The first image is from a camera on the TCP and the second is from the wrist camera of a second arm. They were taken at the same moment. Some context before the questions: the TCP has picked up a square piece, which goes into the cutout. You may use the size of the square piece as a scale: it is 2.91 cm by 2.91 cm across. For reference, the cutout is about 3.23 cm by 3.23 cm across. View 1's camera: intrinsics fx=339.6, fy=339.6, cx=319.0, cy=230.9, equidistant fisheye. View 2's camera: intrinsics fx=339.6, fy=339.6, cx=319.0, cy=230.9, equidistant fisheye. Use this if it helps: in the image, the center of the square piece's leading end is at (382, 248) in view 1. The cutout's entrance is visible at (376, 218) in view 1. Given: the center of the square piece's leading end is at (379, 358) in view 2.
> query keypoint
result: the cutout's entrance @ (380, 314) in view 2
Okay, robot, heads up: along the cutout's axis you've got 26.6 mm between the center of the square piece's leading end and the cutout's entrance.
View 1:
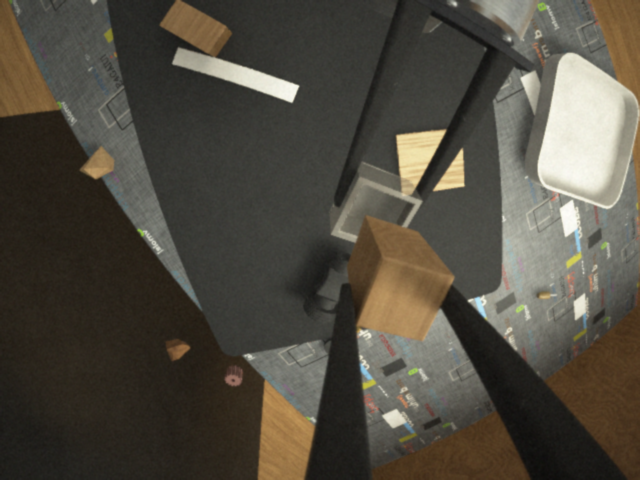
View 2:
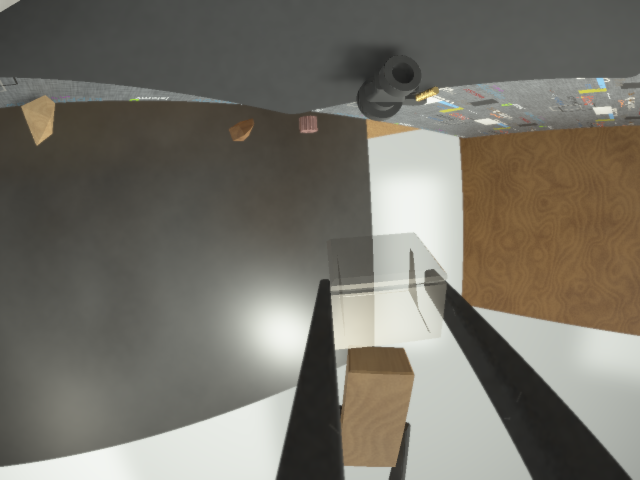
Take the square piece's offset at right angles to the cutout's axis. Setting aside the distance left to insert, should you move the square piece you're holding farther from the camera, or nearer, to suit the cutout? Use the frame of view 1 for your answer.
Nearer
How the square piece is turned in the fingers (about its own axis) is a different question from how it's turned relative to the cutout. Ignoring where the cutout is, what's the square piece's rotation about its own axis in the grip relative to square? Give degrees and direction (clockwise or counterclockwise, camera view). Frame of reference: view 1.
23° clockwise
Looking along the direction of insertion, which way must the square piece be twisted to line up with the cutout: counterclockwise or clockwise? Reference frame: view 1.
clockwise
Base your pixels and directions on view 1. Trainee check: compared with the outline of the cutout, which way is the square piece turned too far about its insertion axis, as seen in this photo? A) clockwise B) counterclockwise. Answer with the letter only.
B
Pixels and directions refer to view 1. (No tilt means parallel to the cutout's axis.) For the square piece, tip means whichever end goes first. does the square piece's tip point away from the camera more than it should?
yes
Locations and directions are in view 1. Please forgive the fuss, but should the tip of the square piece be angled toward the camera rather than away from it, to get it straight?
Yes
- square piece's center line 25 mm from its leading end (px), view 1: (390, 267)
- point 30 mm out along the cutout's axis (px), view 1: (385, 249)
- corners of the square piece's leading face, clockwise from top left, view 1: (366, 216), (415, 232), (396, 278), (348, 264)
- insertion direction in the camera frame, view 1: [-0.01, -0.55, 0.83]
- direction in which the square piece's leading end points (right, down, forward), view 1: [0.03, -0.29, 0.96]
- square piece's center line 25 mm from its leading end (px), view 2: (373, 401)
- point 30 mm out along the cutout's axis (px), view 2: (379, 366)
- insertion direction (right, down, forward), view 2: [-0.08, -0.94, -0.34]
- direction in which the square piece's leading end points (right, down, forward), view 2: [0.06, -0.99, -0.08]
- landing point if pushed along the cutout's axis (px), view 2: (380, 311)
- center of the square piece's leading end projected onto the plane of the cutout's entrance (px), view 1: (374, 221)
